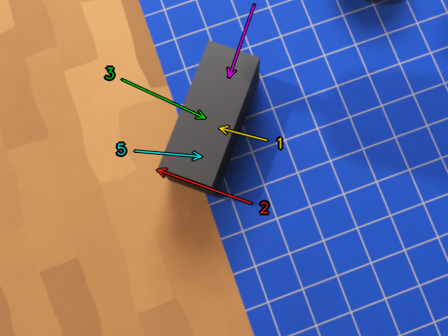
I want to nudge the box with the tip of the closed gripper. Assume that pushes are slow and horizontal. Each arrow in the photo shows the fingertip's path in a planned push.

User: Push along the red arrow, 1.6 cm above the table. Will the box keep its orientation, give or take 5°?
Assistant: No.
